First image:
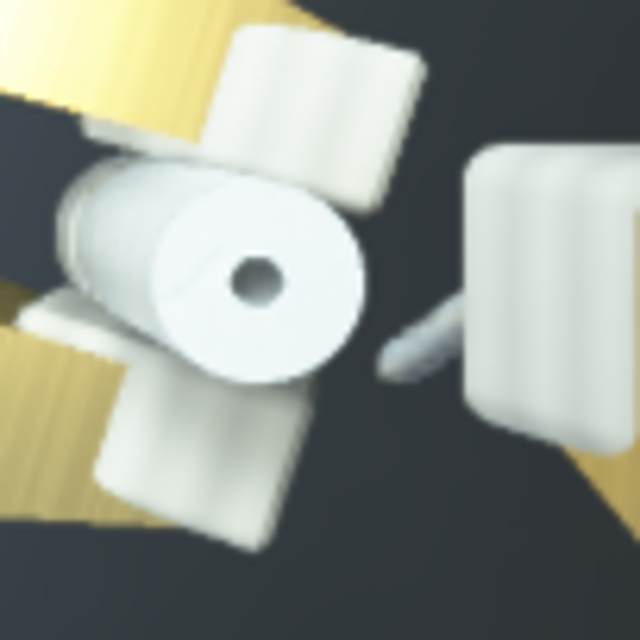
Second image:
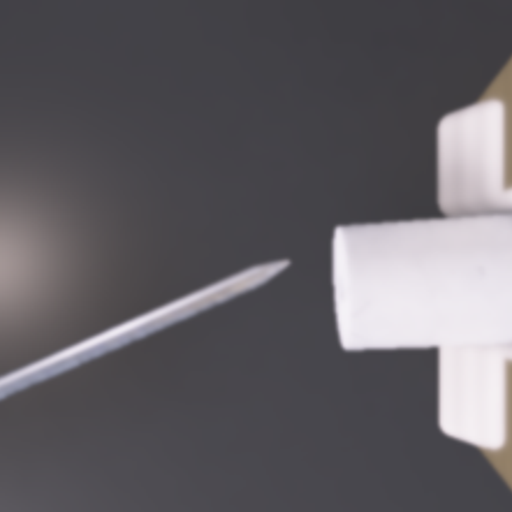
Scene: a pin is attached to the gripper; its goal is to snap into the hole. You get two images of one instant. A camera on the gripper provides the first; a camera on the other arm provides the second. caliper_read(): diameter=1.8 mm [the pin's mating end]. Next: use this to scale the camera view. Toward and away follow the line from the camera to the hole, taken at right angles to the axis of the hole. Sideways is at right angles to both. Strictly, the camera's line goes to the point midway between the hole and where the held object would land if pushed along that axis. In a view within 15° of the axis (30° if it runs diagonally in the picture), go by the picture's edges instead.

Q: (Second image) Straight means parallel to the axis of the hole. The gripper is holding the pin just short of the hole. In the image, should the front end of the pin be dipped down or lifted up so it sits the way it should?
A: down
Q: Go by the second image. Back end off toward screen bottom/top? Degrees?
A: Toward screen bottom, 21°
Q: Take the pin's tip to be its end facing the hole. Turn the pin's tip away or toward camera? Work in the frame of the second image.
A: toward
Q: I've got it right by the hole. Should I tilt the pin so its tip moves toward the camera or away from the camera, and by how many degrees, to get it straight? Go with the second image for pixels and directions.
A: Tip toward the camera, 6°
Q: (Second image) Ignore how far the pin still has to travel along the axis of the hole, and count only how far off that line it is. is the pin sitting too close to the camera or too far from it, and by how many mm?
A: too far from the camera, 5.1 mm
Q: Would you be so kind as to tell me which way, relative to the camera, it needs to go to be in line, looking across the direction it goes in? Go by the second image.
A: Toward the camera
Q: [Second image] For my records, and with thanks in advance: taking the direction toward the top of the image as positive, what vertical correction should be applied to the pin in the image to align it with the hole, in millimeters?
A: -2.3 mm
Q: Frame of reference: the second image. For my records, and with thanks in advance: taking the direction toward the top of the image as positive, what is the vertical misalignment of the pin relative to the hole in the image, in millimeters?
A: +2.3 mm
